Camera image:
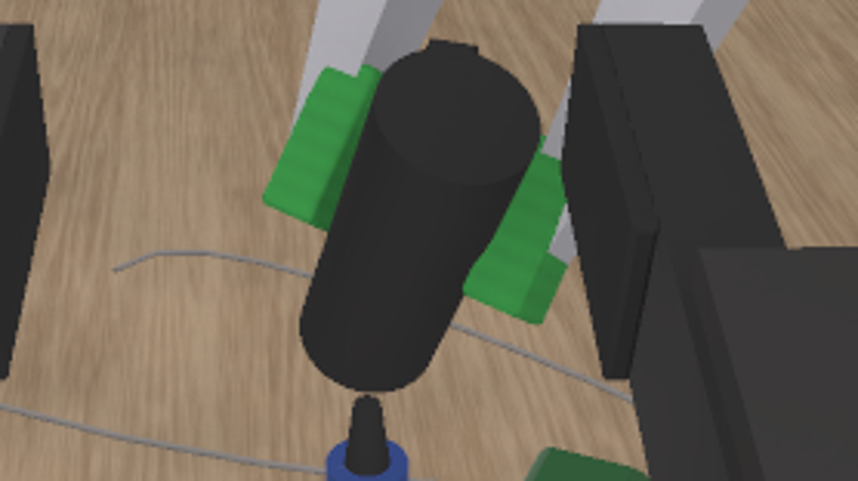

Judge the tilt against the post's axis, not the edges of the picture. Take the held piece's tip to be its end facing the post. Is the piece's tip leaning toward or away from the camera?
It's leaning away from the camera.
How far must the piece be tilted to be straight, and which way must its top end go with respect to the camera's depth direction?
25.1 degrees, top end away from the camera
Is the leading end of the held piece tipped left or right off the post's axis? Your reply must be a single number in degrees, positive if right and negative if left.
-11.9
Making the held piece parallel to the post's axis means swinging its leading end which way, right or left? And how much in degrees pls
right, 11.9 degrees
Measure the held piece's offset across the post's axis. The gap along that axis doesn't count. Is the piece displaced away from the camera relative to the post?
No
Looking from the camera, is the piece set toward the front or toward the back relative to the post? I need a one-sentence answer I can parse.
It is set toward the front.
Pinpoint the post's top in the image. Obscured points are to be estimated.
[367, 403]
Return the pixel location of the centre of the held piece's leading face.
[367, 332]
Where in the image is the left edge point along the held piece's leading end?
[298, 325]
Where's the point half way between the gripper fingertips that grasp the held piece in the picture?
[400, 264]
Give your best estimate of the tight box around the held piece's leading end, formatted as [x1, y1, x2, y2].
[298, 273, 434, 394]
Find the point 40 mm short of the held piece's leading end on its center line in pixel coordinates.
[451, 131]
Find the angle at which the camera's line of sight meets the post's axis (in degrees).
52.3 degrees
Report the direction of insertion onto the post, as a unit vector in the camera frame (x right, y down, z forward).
[0.02, 0.88, 0.47]
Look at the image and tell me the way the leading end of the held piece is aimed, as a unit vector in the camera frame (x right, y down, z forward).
[-0.17, 0.59, 0.79]
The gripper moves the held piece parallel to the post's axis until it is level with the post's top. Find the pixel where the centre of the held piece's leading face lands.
[367, 418]
